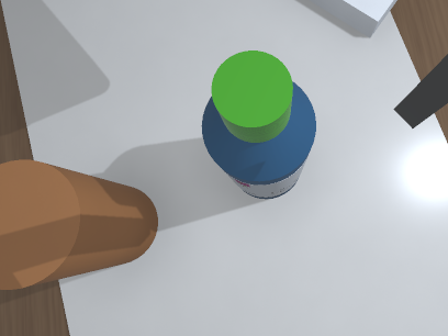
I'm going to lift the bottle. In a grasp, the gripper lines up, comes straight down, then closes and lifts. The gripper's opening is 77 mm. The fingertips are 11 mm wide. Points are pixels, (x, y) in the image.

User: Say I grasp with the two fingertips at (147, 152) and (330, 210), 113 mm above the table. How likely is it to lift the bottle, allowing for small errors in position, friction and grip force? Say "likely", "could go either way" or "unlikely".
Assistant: unlikely
